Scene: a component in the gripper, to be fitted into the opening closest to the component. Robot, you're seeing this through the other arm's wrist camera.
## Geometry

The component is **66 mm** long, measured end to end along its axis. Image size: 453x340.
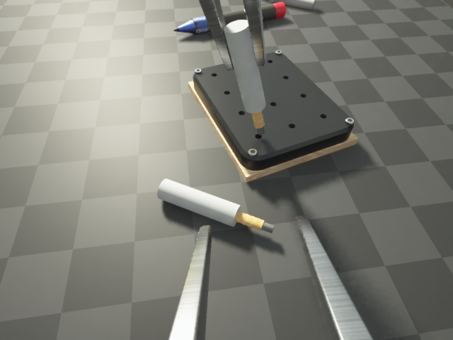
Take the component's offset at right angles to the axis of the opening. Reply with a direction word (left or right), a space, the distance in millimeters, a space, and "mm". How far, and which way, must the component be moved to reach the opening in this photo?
left 1 mm
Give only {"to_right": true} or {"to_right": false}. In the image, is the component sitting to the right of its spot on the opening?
{"to_right": true}
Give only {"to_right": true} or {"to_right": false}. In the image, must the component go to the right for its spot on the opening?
{"to_right": false}
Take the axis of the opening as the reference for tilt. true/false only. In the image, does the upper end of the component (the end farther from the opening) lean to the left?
true
